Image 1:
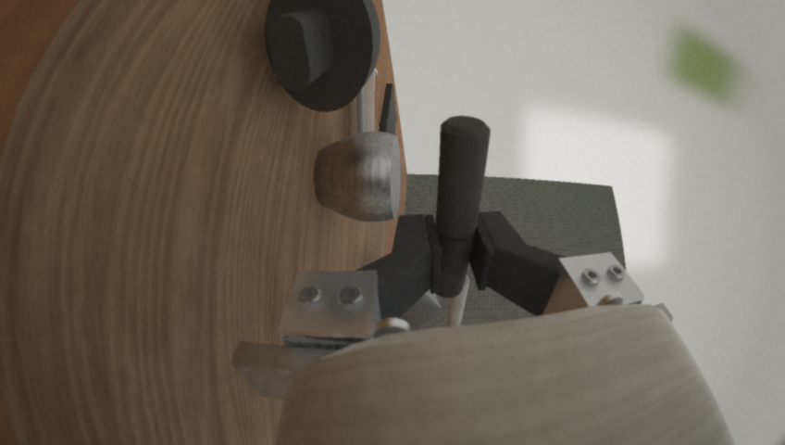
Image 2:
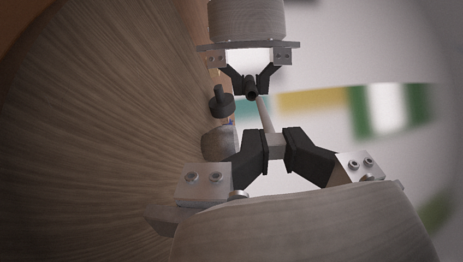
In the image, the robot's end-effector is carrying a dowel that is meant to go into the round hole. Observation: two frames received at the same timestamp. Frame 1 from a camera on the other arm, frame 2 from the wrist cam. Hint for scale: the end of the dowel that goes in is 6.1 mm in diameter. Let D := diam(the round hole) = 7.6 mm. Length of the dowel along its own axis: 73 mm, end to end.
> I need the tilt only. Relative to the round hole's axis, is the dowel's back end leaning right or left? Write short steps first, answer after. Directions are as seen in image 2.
Leading end at [258, 99]
50 mm back along its center line: [268, 128]
If it were straight, that would be at [266, 129]
The difference has a component of 2.6 px right
At about 1.69 px/mm, that's 2.6 / 1.69 = 1.5 mm
Its back end leans asin(1.5 / 50) = 2° that way, so its leading end points left
Answer: Right

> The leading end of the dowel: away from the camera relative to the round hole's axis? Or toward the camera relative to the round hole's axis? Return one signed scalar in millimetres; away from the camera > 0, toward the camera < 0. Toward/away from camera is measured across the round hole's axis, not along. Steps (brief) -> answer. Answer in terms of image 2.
Image 2: leading end at [258, 99], round hole at [251, 95]
Image 1: leading end at [461, 278], round hole at [447, 285]
Let g be the gap along the axis, d the offset away from image 2's camera, and s the offset to the right in image 2
s ≈ 5.1 mm
In image 2 it looks 4.1 mm out along the axis: 0.34 g + 0.94 d - 0.05 s = 4.1
In image 1 it looks -3.2 mm out along the axis: 0.61 g - 0.79 d - 0.07 s = -3.2
Solving: g = 0.9 mm, d = 4.3 mm
Answer: 4.3

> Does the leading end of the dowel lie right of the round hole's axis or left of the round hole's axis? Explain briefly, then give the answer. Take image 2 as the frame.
Leading end at [258, 99], round hole at [251, 95]
Gap along the axis ≈ 0.9 mm
Pushed straight in, it lands at [258, 98]
Its miss has a component of 6.0 px right
Scale that way ≈ 1.16 px/mm
Offset = 6.0 / 1.16 = 5.2 mm
Answer: Right
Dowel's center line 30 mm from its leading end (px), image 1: [454, 320]
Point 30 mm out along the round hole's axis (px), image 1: [439, 326]
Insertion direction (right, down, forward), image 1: [-0.05, -0.76, -0.64]
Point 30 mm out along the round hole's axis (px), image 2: [254, 109]
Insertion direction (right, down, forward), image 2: [0.06, -0.53, 0.85]
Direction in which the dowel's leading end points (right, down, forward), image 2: [0.03, -0.52, 0.86]
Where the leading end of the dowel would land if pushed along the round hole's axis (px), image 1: [461, 276]

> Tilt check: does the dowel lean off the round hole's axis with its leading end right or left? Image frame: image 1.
Left

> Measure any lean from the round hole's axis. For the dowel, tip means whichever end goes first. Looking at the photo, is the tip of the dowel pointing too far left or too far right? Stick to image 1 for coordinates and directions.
It's pointing too far left.
